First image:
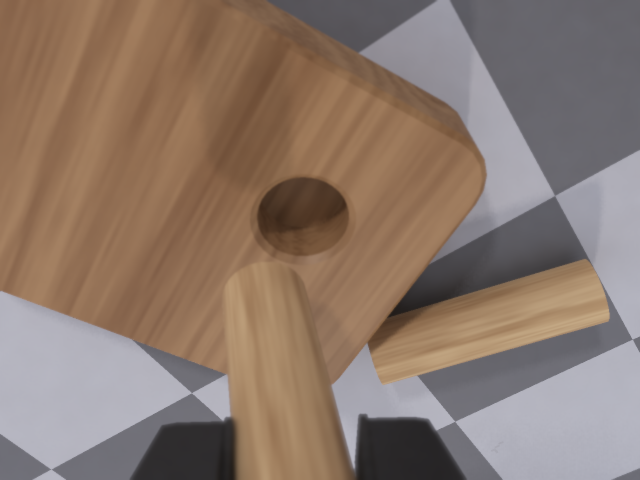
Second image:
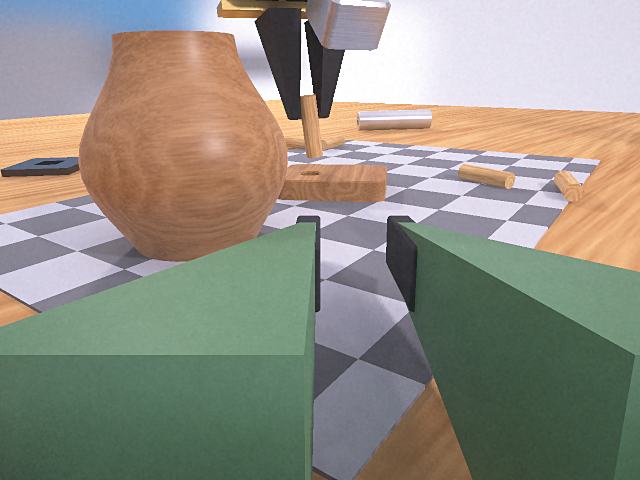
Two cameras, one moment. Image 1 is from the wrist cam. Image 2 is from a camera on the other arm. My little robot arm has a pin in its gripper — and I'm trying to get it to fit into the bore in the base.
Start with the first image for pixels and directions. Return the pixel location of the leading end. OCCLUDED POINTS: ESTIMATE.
(264, 297)
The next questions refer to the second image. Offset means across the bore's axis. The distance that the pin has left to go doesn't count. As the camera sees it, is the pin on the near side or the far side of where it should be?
the far side
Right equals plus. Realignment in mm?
-3.2 mm
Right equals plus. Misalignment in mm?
3.2 mm
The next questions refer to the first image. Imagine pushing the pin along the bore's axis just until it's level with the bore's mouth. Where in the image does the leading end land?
(266, 254)
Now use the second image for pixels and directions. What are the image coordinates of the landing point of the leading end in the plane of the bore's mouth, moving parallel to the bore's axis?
(315, 171)
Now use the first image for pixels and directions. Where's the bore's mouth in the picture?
(303, 221)
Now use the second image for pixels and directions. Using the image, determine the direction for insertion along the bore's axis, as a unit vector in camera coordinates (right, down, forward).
[0.02, 0.94, 0.34]
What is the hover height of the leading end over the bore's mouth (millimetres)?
9.9 mm
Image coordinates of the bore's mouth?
(310, 173)
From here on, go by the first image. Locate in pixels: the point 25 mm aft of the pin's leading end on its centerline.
(289, 446)
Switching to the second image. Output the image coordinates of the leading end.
(314, 155)
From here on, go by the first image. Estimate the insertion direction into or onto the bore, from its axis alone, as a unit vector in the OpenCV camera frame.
[-0.04, -0.54, 0.84]
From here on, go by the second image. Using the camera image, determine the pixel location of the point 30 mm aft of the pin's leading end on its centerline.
(308, 109)
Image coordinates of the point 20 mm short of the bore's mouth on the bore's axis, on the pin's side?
(309, 141)
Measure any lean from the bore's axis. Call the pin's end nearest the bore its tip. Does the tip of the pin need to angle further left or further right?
Further left
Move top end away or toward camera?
away
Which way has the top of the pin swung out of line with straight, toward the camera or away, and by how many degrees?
Toward the camera, 5°
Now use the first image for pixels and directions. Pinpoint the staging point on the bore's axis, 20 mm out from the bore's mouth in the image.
(306, 314)
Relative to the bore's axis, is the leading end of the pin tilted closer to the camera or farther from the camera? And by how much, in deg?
Farther, 3°
